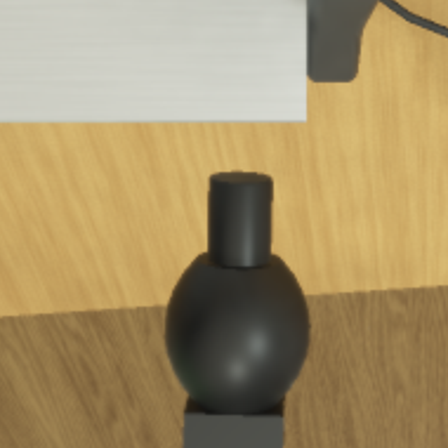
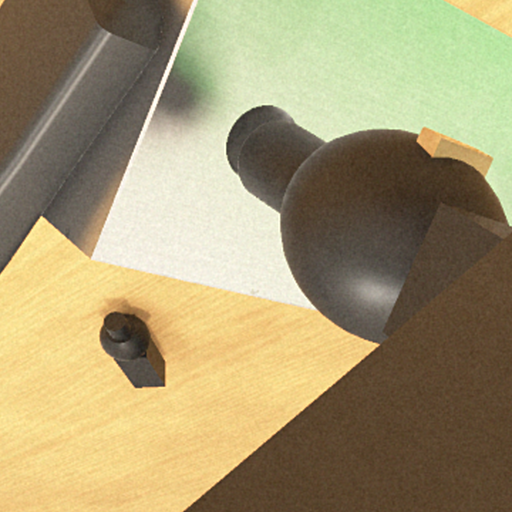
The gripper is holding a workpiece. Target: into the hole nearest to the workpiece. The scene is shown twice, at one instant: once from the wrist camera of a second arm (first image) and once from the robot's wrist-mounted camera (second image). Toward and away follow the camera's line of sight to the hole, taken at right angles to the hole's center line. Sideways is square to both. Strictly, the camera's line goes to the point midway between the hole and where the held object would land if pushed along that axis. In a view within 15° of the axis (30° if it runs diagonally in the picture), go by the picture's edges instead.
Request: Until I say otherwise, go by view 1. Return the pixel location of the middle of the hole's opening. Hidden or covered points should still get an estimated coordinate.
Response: (201, 102)

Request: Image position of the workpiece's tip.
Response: (240, 177)

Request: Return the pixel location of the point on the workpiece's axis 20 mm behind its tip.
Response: (237, 343)

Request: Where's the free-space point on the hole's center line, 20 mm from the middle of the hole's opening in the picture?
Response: (204, 273)

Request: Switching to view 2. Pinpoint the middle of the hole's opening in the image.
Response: (263, 144)

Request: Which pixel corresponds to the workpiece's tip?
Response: (273, 158)

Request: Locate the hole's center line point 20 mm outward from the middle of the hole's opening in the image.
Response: (381, 219)

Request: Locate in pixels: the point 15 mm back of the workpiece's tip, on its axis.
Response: (372, 222)

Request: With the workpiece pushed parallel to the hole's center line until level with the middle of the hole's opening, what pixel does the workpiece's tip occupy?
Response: (225, 128)

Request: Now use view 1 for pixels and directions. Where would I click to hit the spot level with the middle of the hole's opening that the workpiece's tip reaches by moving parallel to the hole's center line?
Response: (240, 102)

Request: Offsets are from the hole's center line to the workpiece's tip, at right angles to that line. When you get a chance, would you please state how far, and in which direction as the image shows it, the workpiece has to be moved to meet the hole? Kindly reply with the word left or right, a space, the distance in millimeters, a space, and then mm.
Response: left 4.4 mm

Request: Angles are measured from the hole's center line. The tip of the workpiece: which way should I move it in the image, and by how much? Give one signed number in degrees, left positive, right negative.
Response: 2°

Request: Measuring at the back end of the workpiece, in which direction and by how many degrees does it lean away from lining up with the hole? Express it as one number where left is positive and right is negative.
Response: +2°

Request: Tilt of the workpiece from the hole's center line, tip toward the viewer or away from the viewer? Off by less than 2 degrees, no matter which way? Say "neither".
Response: neither

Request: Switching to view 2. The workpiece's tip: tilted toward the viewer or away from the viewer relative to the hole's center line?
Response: Toward

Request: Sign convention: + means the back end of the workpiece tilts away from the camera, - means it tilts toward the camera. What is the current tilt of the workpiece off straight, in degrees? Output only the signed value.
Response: +2

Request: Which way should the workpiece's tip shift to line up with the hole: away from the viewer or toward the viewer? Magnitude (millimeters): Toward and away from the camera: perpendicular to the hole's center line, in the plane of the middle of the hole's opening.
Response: 4.3 mm away

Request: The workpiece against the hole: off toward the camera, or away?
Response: toward the camera
